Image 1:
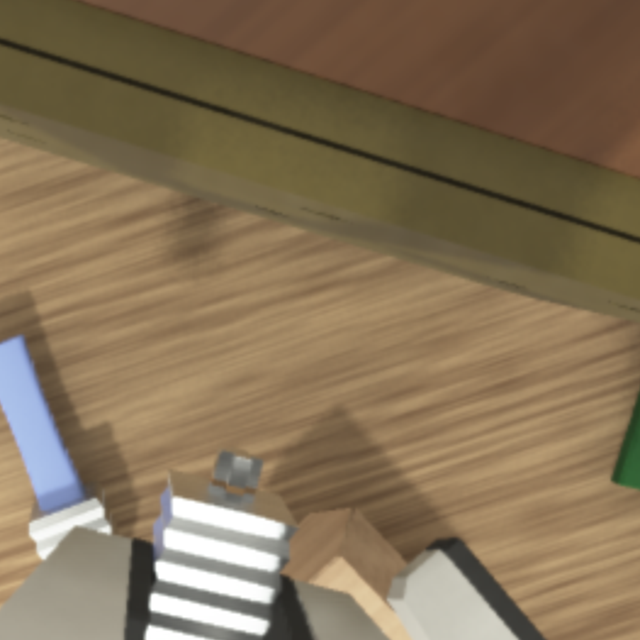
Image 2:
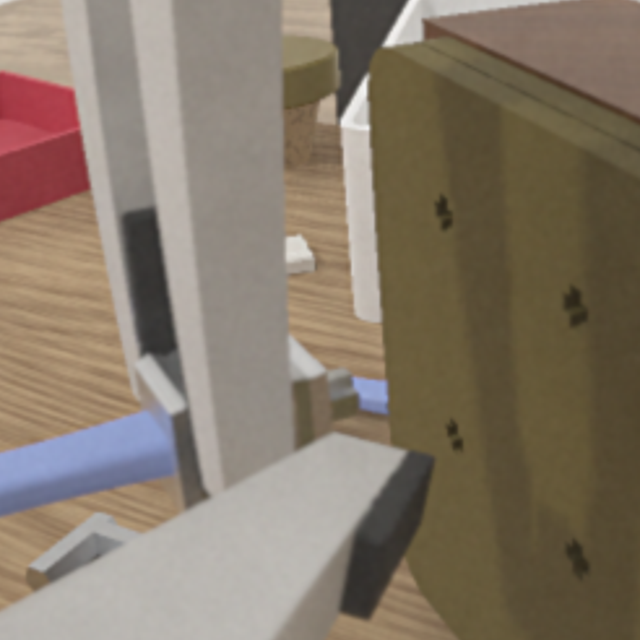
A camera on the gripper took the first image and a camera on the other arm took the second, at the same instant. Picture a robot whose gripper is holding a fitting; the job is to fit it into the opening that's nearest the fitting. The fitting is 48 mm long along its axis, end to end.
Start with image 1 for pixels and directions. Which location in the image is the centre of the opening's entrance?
(325,215)
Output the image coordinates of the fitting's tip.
(241,453)
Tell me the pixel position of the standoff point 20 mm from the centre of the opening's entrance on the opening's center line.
(262,410)
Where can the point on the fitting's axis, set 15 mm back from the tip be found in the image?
(205,588)
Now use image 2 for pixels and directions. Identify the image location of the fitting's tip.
(350,391)
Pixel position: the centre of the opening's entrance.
(575,309)
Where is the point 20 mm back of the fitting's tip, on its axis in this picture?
(156,443)
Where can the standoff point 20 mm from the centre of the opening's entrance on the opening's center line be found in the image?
(399,353)
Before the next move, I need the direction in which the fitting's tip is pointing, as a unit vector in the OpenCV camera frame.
[0.83, -0.21, 0.52]
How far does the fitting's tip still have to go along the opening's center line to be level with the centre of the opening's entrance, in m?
0.0253 m
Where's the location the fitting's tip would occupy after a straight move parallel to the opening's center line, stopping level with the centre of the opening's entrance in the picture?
(575,333)
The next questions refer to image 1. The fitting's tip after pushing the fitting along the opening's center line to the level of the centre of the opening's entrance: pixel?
(318,214)
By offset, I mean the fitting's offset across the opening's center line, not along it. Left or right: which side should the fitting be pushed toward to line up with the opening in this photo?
right
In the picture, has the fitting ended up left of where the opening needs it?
Yes
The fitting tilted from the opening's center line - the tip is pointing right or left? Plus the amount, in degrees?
left, 3°
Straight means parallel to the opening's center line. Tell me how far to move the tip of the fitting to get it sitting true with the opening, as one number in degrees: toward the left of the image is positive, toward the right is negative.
-3°
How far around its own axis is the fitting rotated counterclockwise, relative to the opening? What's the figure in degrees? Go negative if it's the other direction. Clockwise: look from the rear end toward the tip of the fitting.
1
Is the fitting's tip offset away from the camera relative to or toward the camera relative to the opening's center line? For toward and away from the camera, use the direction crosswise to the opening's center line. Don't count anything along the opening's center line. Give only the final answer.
away
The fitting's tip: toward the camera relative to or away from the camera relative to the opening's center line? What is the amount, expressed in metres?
away, 0.0027 m
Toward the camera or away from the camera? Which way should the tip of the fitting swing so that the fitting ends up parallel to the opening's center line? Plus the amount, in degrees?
0°
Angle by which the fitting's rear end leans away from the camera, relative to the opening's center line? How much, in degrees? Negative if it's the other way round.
0
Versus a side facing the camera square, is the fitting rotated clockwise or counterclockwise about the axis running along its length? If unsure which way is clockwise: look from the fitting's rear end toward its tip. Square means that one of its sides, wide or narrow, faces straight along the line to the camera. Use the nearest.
clockwise
